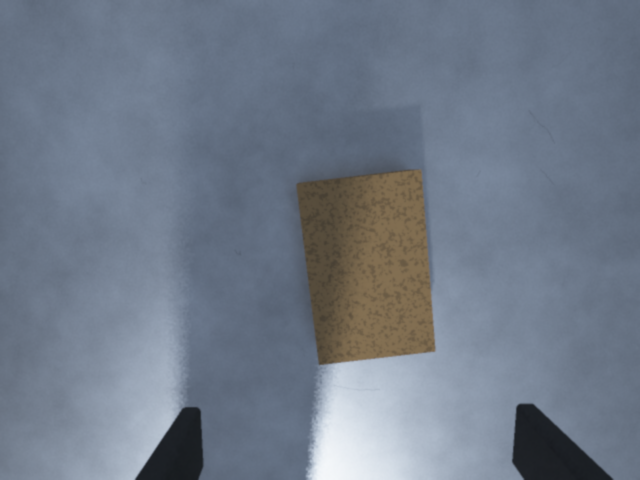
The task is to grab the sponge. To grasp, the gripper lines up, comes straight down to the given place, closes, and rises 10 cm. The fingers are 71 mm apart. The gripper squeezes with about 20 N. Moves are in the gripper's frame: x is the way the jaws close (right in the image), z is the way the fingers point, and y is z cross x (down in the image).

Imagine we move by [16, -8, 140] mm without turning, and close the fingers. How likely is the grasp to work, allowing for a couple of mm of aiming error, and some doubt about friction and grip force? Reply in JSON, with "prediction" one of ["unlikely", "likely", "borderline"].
{"prediction": "likely"}

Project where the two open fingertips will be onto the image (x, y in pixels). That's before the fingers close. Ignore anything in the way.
[297, 266] and [426, 265]

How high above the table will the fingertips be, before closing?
8 mm

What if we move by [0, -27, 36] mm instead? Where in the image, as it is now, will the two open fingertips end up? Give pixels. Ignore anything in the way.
[228, 283] and [465, 281]

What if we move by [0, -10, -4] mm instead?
[195, 407] and [526, 404]

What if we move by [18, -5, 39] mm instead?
[291, 347] and [516, 345]
